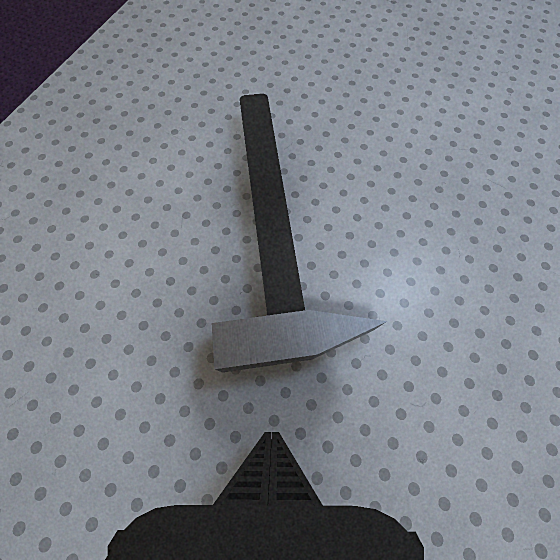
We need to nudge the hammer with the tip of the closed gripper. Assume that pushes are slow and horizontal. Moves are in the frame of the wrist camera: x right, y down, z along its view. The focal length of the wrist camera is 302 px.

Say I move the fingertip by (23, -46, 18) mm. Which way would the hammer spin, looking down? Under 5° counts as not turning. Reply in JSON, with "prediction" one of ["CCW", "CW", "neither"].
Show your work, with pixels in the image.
The push goes from (271, 436) to (314, 336).
In the image, it goes mostly up.
The center of mass is at (281, 320).
The push's line passes right of the center of mass.
Pushing up, right of the center of mass, turns it counterclockwise.
Answer: {"prediction": "CCW"}
